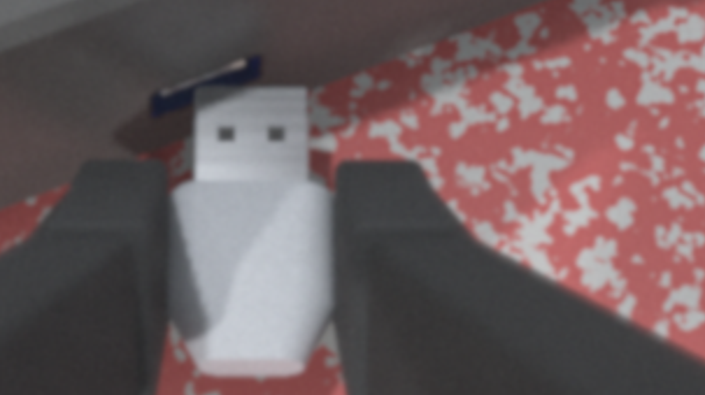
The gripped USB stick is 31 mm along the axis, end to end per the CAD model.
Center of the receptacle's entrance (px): [206, 86]
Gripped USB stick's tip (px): [251, 95]
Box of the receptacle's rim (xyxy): [150, 53, 260, 118]
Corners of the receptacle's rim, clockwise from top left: [150, 94], [260, 53], [259, 78], [152, 118]
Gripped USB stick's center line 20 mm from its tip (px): [251, 268]
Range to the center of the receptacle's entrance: 15.5 cm
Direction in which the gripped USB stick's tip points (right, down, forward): [0.00, -0.92, 0.39]
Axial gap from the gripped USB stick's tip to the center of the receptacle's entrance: 2.6 mm
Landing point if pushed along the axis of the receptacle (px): [241, 76]
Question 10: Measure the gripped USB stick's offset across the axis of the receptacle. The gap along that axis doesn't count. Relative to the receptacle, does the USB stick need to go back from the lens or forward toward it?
Forward toward the lens, 1.8 mm.
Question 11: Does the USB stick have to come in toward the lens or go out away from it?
in
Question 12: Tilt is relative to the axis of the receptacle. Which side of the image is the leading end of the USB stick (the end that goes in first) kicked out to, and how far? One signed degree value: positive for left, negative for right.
-24°
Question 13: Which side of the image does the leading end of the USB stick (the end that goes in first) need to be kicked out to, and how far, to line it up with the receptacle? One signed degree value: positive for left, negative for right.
24°
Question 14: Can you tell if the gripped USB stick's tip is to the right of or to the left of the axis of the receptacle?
Right
